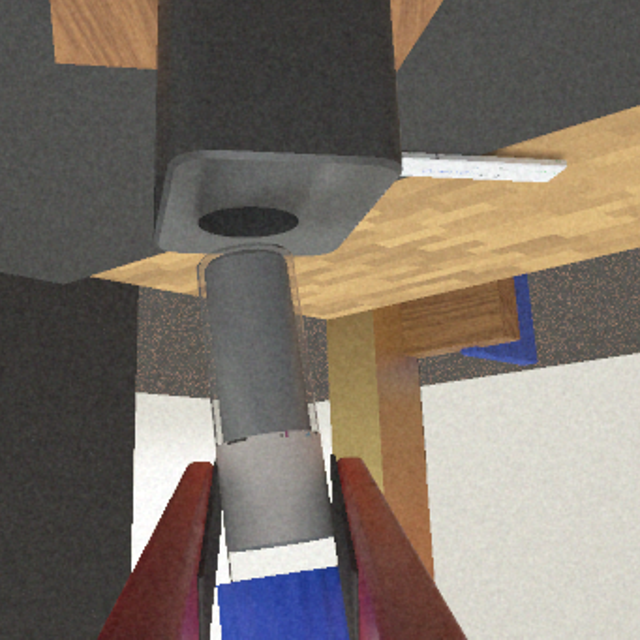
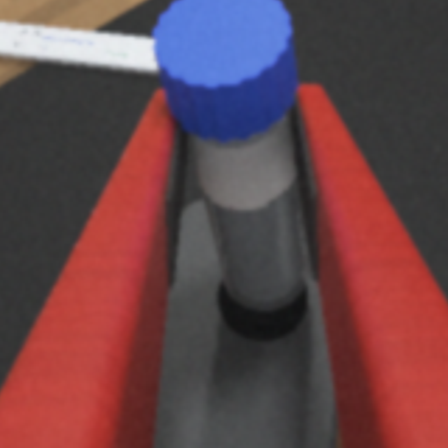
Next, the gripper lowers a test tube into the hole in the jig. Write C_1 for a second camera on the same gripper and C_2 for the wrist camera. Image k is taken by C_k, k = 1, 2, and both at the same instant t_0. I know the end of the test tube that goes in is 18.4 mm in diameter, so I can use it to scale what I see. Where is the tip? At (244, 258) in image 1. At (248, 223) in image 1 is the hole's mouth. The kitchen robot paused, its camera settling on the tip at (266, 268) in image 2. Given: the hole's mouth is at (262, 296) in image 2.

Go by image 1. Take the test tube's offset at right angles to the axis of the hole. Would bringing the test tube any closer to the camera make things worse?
No

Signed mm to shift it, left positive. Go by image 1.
-0.9 mm

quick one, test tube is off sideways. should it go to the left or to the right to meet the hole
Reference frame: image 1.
to the right

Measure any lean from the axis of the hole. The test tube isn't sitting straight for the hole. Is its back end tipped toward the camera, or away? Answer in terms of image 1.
Toward
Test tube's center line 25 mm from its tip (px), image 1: (261, 390)
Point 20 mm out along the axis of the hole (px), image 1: (250, 327)
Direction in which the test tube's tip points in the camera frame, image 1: [-0.14, -0.91, 0.39]
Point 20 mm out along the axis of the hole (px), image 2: (262, 234)
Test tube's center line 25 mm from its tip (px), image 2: (252, 194)
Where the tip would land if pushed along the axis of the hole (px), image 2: (266, 288)
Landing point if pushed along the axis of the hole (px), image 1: (243, 226)

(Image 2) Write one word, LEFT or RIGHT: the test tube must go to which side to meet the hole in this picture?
LEFT

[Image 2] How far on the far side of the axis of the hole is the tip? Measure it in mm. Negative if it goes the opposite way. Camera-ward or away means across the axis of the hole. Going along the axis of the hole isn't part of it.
1.8

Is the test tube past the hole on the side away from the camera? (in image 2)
Yes
